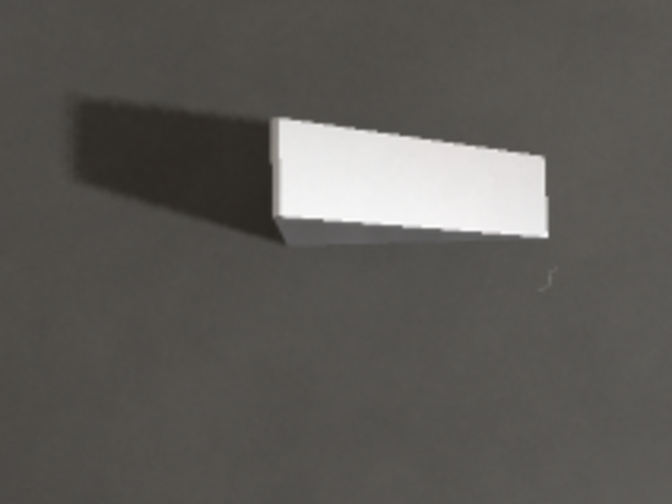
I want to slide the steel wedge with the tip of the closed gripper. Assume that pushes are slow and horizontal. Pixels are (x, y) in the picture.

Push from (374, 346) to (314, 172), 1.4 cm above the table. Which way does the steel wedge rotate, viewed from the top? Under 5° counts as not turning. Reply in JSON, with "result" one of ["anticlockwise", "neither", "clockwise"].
{"result": "clockwise"}
